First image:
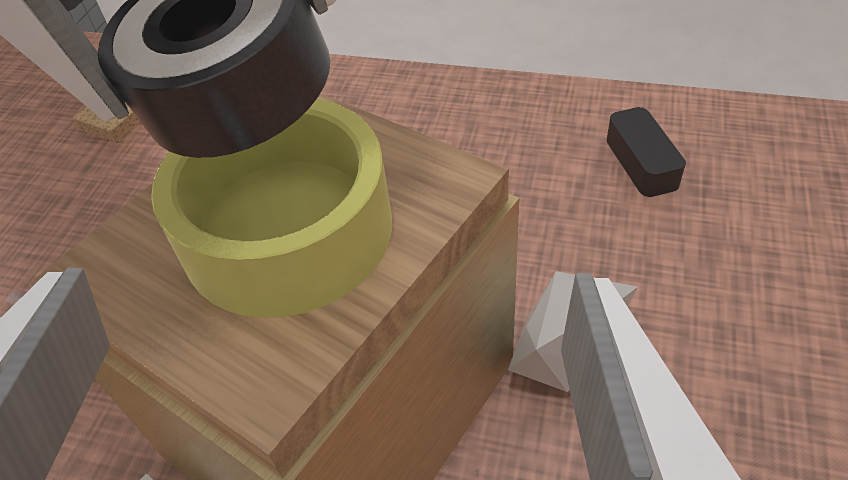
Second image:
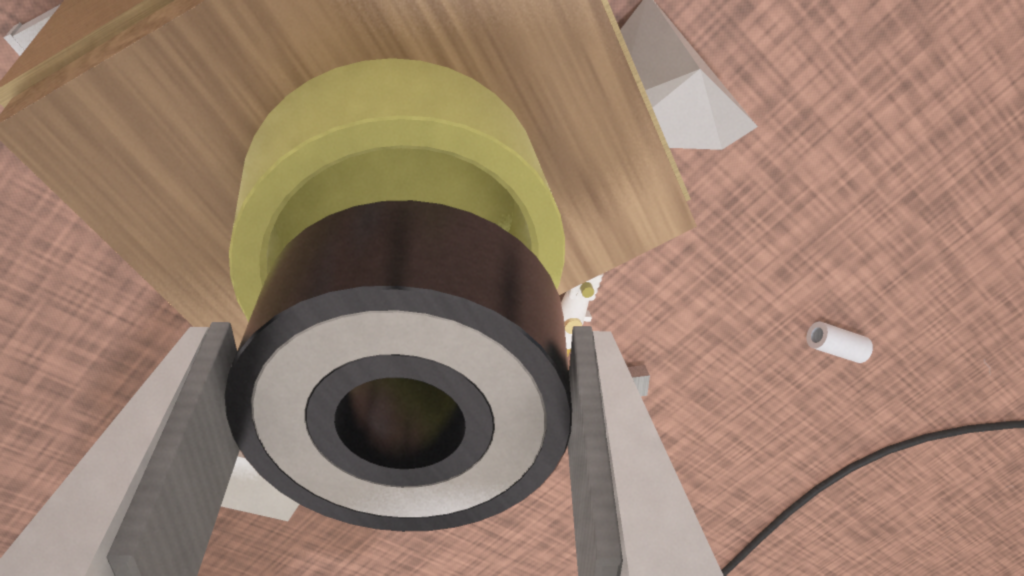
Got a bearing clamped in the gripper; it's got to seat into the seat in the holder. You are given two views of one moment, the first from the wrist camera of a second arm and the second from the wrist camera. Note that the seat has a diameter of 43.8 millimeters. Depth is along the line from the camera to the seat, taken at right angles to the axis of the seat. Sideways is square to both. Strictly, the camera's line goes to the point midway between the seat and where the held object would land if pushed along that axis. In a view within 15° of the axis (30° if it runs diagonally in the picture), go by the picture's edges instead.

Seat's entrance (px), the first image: (267, 168)
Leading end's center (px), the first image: (237, 84)
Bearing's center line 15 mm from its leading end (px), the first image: (205, 28)
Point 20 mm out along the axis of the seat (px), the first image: (244, 101)
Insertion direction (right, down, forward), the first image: [0.07, 0.65, 0.76]
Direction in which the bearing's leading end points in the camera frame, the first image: [0.22, 0.58, 0.79]
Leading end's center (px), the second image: (413, 330)
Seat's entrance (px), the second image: (403, 270)
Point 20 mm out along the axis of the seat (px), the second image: (412, 349)
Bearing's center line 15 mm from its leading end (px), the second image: (402, 405)
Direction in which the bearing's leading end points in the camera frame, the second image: [-0.01, -0.60, 0.80]
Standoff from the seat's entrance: 21 mm
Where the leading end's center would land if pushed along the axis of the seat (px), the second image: (403, 246)
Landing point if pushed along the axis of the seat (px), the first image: (261, 156)
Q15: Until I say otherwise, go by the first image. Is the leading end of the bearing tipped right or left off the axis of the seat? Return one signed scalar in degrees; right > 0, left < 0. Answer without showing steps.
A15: 9.3
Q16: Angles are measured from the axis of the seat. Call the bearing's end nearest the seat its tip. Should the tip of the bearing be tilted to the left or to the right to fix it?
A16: The tip should be tilted to the left.
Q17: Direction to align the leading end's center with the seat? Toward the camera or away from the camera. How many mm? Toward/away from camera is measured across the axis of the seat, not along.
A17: Toward, 5 mm
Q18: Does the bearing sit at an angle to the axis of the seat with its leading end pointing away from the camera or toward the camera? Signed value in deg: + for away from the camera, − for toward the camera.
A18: 1.0
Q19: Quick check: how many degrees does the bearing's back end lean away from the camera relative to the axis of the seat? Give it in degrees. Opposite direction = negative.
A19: -1.0
